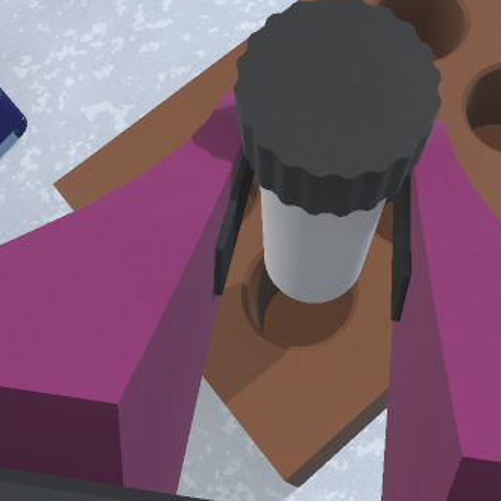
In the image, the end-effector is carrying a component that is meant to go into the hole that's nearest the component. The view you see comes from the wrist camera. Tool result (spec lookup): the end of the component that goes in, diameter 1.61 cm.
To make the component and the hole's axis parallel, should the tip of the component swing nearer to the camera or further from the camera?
nearer
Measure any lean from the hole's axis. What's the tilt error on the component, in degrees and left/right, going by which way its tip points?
6° left
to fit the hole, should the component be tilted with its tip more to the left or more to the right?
right
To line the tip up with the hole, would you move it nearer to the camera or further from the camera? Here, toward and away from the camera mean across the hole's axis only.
nearer
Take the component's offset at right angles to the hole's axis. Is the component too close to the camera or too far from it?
Too far
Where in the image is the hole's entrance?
(299, 291)
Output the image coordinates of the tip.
(313, 256)
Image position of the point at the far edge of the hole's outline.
(287, 241)
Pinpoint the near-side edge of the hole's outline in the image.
(312, 343)
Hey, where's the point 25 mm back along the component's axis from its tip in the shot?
(321, 201)
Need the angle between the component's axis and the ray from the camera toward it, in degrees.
17
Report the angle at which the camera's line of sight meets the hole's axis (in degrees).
16
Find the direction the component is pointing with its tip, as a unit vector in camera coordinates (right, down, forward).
[-0.02, 0.38, 0.93]
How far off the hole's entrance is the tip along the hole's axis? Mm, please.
12.3 mm
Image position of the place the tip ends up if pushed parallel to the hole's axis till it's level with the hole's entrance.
(318, 277)
